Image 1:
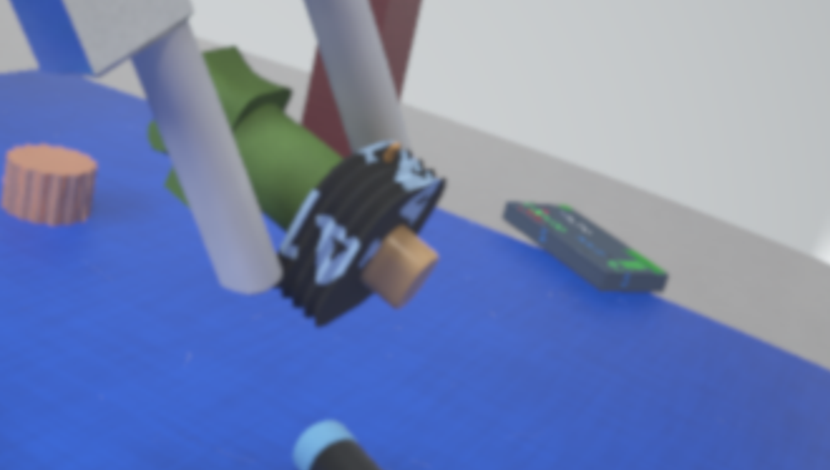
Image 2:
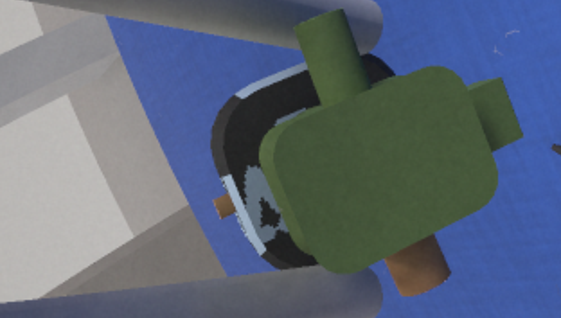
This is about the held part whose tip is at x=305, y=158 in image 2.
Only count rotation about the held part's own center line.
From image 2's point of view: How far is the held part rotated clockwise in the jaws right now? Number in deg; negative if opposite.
-23.9
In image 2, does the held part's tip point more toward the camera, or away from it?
away
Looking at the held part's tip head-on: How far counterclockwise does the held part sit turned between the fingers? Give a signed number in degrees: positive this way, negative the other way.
-23.9
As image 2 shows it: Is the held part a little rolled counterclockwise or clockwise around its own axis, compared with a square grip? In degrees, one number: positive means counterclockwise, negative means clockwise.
23.9
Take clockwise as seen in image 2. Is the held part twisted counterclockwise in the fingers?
yes
